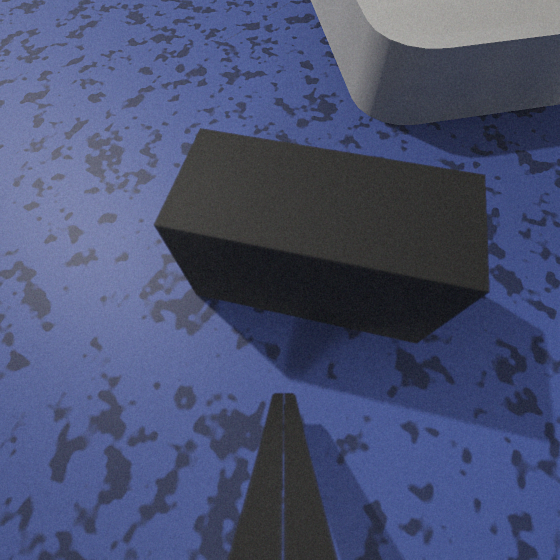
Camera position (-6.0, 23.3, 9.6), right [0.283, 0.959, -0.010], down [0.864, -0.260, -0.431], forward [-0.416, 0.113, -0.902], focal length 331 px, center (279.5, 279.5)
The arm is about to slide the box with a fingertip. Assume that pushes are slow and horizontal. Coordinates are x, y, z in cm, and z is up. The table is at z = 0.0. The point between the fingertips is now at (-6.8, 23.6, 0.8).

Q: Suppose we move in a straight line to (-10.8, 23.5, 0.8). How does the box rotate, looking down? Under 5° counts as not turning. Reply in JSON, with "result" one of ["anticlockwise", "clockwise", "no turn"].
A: {"result": "clockwise"}

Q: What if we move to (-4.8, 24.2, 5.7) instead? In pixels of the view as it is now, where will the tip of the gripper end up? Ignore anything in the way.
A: (410, 551)

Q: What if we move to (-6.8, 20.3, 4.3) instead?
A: (69, 442)

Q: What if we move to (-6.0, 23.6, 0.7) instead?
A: (293, 436)
